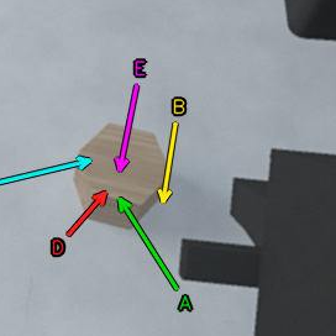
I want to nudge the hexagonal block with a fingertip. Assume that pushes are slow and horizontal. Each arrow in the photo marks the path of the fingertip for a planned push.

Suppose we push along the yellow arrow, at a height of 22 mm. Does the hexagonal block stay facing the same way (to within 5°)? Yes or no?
No
